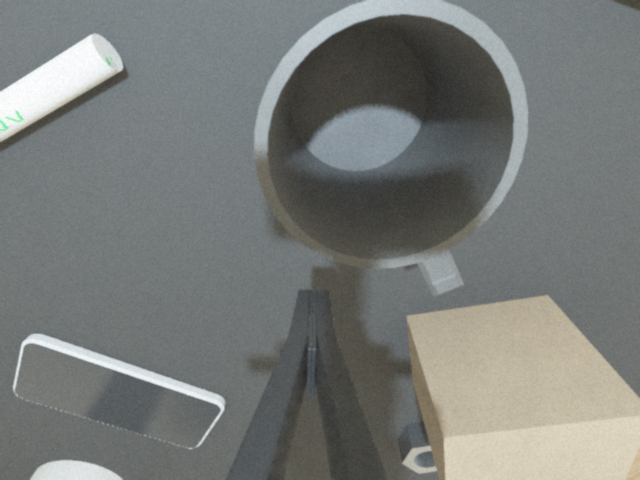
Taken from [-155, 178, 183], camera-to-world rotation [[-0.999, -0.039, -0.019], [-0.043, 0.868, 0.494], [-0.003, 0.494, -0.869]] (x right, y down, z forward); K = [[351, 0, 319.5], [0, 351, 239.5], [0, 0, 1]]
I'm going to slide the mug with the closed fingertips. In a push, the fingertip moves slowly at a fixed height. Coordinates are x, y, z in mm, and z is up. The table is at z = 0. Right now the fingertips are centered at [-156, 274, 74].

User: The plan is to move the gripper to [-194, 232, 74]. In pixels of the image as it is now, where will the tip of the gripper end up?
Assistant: [426, 224]

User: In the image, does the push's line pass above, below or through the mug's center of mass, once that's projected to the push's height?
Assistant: Below it

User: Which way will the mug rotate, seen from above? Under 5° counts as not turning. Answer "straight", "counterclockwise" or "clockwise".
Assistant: counterclockwise

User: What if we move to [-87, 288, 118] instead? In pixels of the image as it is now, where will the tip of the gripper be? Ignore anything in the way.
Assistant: [87, 435]

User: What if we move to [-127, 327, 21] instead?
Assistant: [264, 319]

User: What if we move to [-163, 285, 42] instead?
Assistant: [328, 286]

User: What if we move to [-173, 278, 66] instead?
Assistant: [352, 308]
